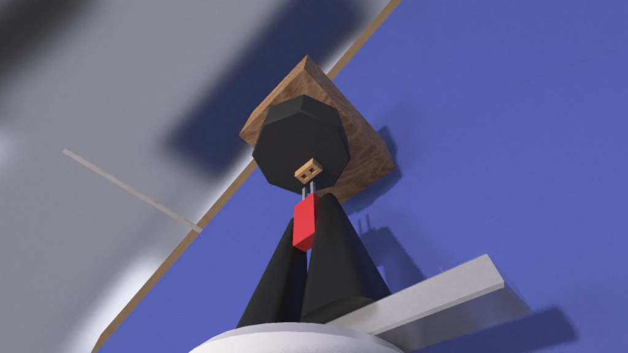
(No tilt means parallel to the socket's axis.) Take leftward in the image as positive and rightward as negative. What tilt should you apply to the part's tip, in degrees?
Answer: -4°
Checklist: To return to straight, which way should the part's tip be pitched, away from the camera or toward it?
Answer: The tip should be pitched 3° away from the camera.
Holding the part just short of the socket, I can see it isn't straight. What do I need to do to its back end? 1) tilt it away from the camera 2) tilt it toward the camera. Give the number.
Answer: 2
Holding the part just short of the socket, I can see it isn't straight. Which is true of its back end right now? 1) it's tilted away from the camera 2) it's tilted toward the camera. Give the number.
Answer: 1
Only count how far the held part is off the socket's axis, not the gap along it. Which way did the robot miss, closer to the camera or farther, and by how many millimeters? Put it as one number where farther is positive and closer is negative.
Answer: +3.2 mm
